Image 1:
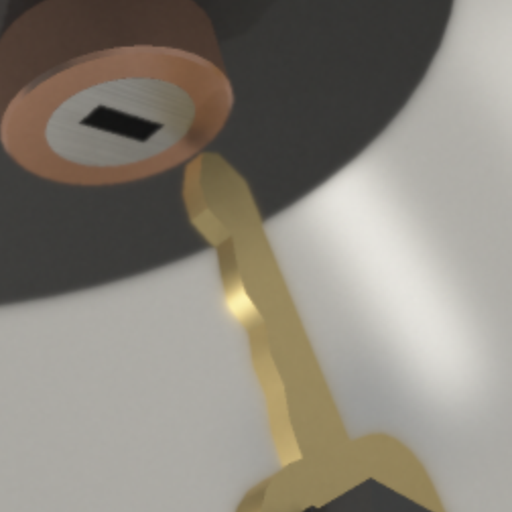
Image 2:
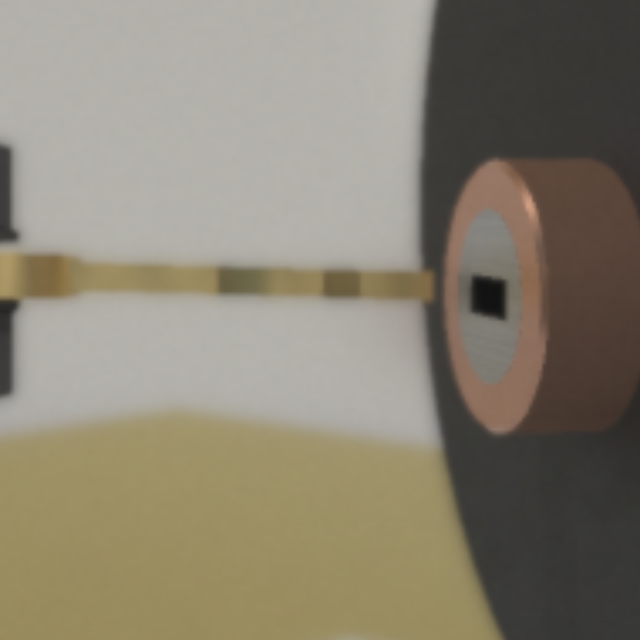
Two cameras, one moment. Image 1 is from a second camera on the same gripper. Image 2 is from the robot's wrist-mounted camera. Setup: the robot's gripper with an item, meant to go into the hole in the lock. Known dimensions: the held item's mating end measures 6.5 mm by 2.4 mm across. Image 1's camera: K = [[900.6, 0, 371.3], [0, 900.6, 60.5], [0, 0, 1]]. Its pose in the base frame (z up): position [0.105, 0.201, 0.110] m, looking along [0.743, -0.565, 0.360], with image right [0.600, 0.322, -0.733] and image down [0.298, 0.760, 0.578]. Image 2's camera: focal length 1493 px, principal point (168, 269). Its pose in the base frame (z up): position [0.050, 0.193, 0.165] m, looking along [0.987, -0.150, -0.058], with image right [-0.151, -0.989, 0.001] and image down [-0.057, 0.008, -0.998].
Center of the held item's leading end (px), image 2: (430, 286)
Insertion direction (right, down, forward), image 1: [-0.32, -0.76, 0.56]
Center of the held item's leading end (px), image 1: (201, 159)
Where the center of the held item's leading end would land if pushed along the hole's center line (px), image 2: (446, 286)
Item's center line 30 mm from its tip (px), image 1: (329, 485)
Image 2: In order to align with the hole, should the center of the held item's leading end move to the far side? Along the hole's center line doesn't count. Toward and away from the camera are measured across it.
No
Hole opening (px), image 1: (122, 123)
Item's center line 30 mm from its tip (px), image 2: (43, 275)
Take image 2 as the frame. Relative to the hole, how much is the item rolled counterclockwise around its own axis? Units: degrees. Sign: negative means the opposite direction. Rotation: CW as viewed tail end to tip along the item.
3
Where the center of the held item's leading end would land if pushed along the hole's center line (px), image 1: (198, 148)
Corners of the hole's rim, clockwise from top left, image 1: (77, 123), (99, 103), (165, 124), (144, 142)
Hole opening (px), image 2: (488, 296)
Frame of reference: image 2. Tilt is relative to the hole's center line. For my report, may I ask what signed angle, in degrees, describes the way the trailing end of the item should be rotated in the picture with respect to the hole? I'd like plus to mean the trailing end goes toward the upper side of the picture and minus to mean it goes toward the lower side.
-2°
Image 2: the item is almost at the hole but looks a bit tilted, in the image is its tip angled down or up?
its tip is angled down.
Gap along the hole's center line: 1.3 mm
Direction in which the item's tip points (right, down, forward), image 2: [1.00, 0.03, -0.04]
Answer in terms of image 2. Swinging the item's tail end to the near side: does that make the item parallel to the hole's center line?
Yes
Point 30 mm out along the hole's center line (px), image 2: (68, 301)
